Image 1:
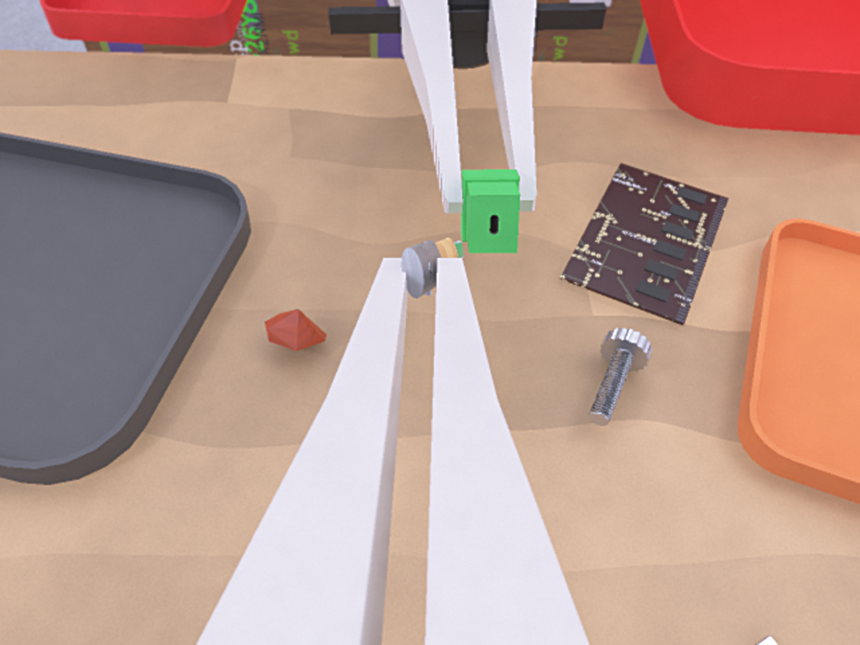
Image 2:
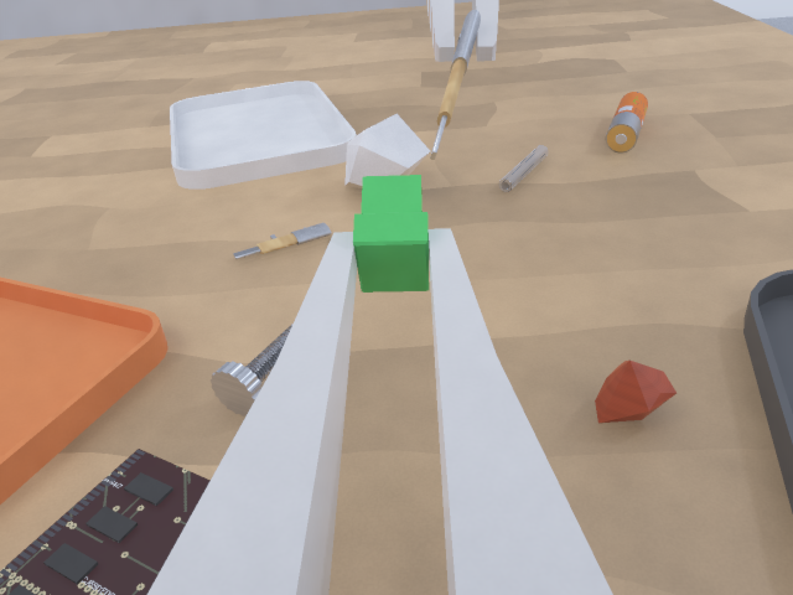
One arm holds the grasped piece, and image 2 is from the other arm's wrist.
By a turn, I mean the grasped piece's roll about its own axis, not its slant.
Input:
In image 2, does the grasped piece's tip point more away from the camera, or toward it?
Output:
toward
